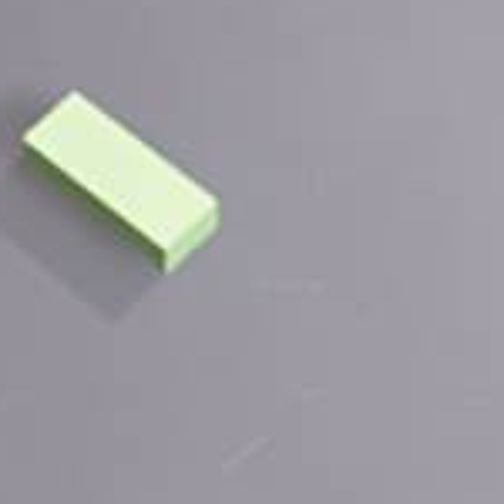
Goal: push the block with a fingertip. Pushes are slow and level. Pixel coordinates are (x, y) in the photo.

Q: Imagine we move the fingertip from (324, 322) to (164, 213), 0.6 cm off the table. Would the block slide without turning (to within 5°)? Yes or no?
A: Yes
